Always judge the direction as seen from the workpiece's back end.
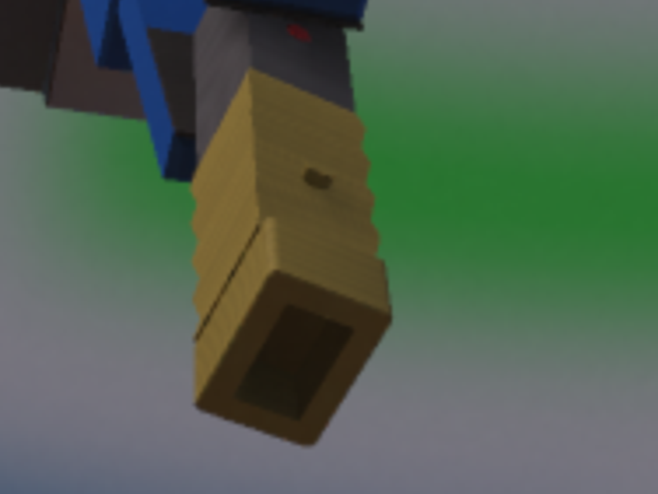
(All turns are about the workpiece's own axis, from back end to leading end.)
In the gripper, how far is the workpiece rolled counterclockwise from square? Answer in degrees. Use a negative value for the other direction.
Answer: 12.2

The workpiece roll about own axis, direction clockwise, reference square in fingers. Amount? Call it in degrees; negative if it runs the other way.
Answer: -12.2

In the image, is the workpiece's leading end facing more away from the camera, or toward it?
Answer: toward
